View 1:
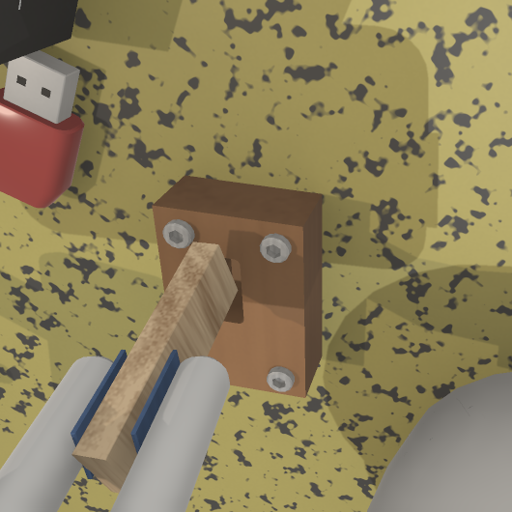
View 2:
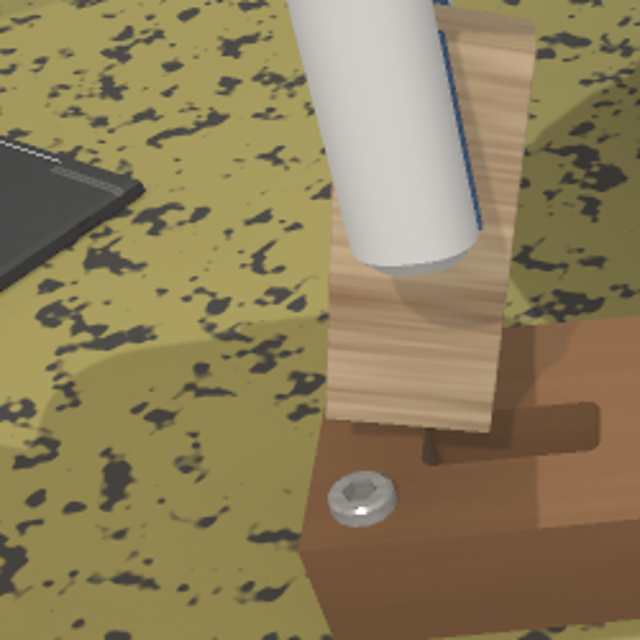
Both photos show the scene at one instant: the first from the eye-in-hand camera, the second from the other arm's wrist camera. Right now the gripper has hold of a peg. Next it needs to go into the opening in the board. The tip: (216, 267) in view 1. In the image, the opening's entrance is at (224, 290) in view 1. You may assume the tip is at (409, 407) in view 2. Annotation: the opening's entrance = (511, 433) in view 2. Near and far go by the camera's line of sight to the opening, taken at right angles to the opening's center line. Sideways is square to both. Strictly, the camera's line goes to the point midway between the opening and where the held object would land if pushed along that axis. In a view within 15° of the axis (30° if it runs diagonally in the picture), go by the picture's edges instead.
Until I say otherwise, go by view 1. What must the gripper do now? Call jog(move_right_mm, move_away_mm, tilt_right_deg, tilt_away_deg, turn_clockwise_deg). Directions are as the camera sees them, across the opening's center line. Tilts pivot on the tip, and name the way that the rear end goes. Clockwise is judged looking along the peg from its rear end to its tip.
jog(4.3, 8.0, -8, -15, 4)
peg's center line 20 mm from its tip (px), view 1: (168, 360)
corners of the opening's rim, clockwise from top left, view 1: (204, 254), (239, 260), (244, 324), (211, 319)
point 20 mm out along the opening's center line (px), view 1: (176, 361)
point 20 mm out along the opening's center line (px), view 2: (467, 256)
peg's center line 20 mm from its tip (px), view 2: (422, 227)
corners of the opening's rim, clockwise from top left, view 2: (426, 416), (600, 400), (599, 450), (420, 466)
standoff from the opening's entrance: 3.8 mm
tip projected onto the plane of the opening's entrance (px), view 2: (418, 438)
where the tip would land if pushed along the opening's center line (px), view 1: (224, 255)
